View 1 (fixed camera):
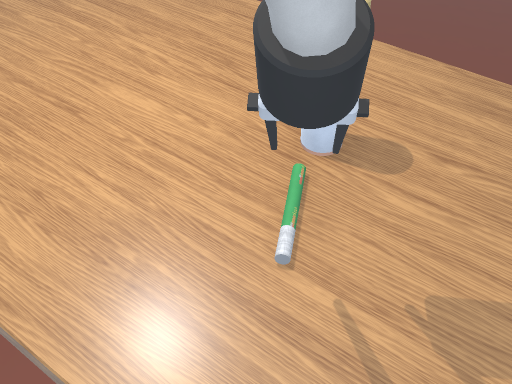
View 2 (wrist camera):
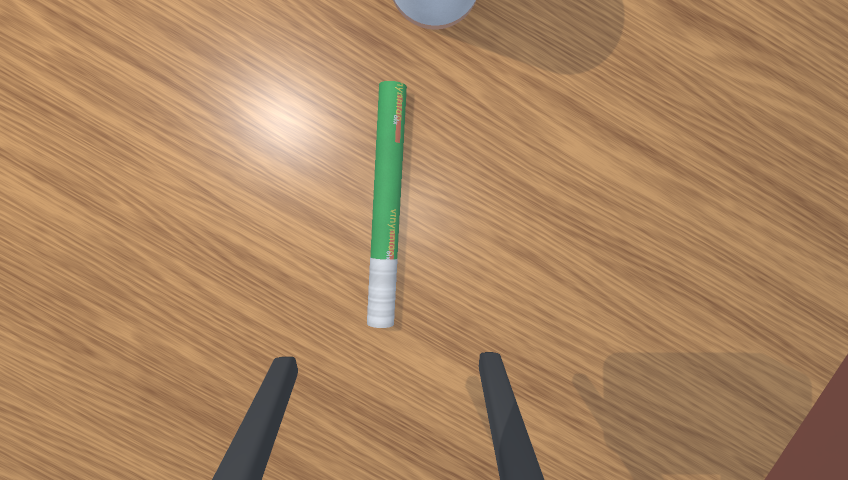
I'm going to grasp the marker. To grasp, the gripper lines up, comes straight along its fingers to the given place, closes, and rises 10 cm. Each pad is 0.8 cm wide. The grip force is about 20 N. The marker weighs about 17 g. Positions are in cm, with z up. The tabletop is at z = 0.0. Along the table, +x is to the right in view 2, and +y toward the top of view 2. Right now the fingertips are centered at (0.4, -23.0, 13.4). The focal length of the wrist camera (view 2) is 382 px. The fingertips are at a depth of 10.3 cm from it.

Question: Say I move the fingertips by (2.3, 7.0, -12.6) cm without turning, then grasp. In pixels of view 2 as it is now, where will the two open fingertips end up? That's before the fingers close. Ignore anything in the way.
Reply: (401, 164) and (484, 162)

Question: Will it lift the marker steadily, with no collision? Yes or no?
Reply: No

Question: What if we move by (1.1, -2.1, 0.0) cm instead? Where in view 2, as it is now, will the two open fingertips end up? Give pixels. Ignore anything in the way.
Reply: (338, 439) and (517, 435)

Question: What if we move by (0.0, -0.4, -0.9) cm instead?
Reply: (306, 364) and (474, 360)

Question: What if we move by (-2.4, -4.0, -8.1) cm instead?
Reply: (301, 379) and (402, 377)

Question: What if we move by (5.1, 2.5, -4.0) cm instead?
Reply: (467, 255) and (598, 253)

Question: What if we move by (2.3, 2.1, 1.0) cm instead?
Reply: (376, 295) and (580, 291)

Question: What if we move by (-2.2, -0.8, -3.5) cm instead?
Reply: (265, 348) and (401, 345)

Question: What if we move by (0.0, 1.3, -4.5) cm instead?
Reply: (333, 284) and (460, 282)

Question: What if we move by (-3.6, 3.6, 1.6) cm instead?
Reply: (104, 234) and (328, 230)
